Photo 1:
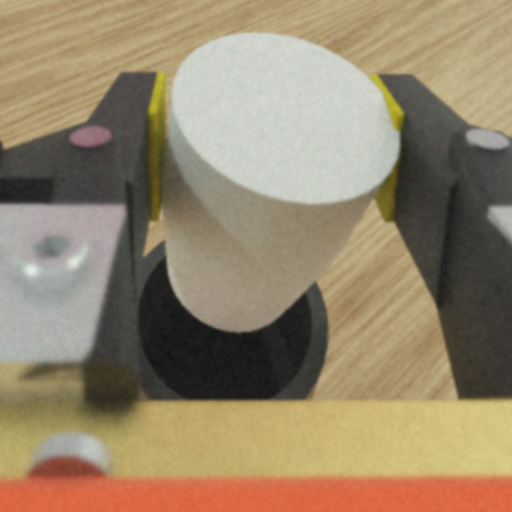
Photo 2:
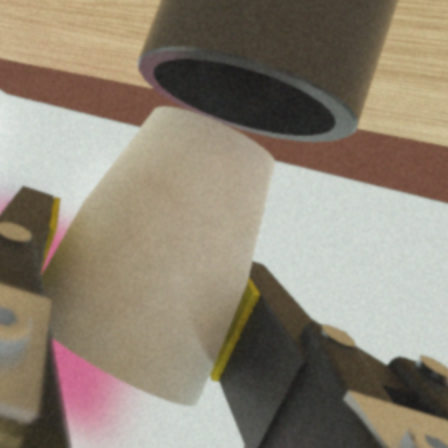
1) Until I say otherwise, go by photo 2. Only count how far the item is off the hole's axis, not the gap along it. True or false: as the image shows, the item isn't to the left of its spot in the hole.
False

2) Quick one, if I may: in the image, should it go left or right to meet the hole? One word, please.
right

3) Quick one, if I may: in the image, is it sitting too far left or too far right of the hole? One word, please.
left

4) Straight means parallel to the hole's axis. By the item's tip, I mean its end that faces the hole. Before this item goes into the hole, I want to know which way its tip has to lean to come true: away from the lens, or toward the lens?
Toward the lens

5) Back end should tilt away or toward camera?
away

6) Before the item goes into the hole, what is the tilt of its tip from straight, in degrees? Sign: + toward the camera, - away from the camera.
-2°

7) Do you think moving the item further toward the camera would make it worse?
No

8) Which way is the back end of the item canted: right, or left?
It's canted left.
